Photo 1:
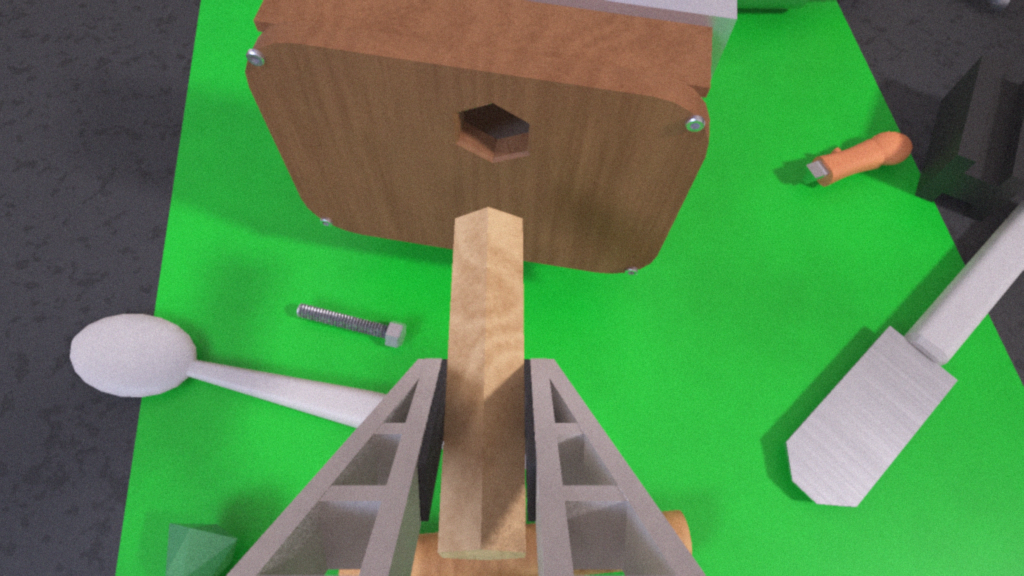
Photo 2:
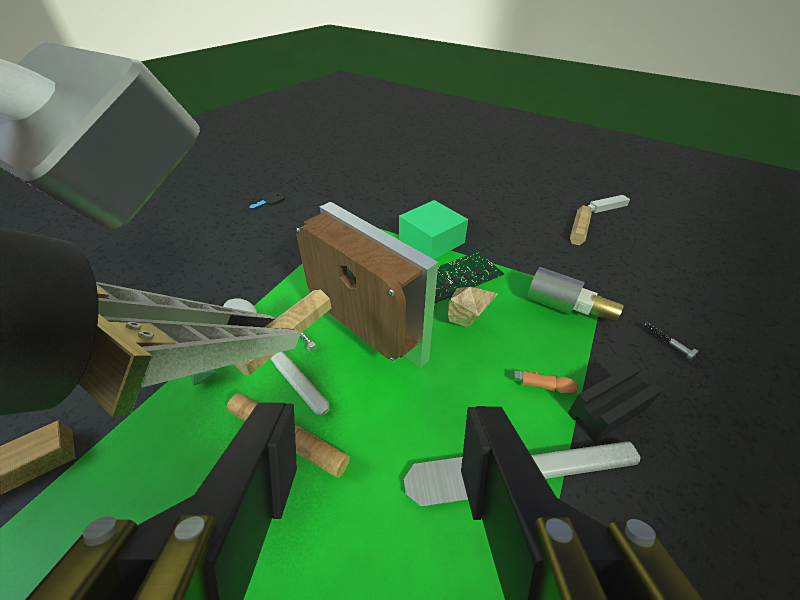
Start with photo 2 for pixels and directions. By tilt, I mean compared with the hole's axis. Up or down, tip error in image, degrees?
Up 5.2°
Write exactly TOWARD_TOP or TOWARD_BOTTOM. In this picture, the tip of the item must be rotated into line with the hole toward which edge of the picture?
TOWARD_BOTTOM
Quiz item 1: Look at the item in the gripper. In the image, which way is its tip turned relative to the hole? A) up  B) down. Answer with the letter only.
A
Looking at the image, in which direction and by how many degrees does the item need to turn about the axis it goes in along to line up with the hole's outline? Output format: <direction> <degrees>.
clockwise 2.0
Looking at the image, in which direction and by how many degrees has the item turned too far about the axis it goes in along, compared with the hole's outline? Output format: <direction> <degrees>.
counterclockwise 2.0
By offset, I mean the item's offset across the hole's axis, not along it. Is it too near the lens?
Yes
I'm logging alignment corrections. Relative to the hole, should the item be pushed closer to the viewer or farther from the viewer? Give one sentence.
It should be pushed farther from the viewer.
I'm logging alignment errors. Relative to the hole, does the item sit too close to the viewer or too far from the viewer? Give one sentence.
It sits too close to the viewer.
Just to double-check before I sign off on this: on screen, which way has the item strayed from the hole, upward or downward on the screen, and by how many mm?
Downward, 3.7 mm
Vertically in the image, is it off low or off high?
Low
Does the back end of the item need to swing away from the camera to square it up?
Yes
